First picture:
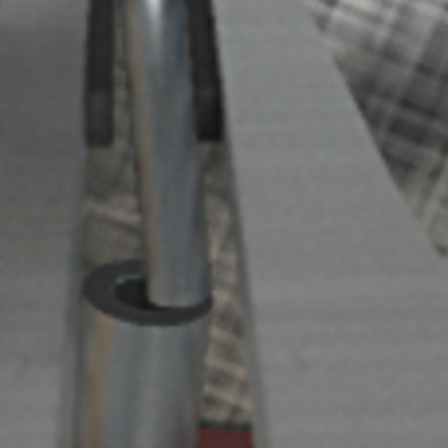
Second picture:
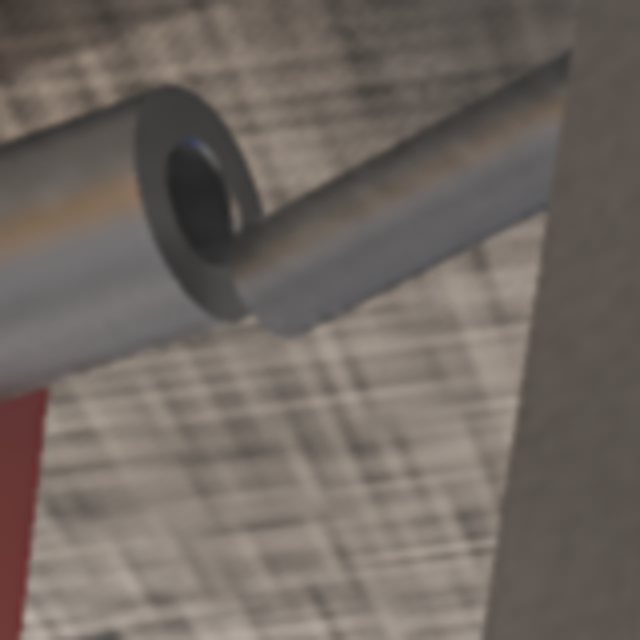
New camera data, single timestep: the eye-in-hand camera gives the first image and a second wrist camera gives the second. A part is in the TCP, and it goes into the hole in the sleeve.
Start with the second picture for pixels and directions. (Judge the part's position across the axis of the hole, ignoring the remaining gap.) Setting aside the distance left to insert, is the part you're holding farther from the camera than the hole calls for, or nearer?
Nearer
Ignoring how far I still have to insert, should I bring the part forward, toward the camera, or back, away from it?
I should bring it back.
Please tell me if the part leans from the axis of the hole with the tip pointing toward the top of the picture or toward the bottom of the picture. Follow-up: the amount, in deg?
down, 8°
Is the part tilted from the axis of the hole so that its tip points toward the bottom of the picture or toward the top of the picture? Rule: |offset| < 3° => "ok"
down
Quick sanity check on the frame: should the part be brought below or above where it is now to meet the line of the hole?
Above
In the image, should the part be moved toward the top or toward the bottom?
Top
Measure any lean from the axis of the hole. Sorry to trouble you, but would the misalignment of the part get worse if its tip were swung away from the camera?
Yes
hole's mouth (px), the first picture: (147, 292)
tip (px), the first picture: (179, 290)
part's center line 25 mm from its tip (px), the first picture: (157, 46)
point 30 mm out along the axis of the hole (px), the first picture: (178, 9)
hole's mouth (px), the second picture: (203, 202)
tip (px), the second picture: (272, 281)
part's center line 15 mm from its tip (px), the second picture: (491, 165)
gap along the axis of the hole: 3 mm
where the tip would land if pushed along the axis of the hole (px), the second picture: (227, 296)
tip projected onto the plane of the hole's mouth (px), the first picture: (176, 317)
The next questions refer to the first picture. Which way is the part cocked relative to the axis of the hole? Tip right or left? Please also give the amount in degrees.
right, 11°
